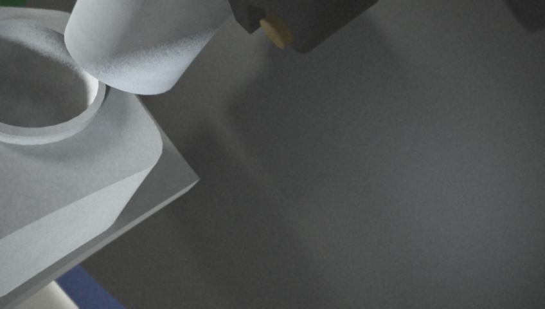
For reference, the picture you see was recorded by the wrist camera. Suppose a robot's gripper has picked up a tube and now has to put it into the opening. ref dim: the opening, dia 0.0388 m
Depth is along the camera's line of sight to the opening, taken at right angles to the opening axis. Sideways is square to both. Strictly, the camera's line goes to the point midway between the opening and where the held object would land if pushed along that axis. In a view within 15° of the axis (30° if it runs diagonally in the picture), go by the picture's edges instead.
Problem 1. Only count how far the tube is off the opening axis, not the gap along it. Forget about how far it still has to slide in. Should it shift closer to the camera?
Yes
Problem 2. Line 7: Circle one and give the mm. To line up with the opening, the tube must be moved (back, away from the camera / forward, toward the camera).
Forward, toward the camera, 15 mm
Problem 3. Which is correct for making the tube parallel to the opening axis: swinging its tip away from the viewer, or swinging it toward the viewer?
Toward
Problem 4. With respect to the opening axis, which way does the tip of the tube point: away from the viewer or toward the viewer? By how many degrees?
Away, 2°
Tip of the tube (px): (124, 48)
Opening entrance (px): (31, 64)
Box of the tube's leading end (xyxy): [64, 13, 177, 94]
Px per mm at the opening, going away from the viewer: 2.6
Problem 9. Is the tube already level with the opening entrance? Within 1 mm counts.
No
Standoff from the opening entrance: 6 mm
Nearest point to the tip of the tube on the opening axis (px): (37, 43)
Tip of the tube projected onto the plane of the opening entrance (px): (115, 64)
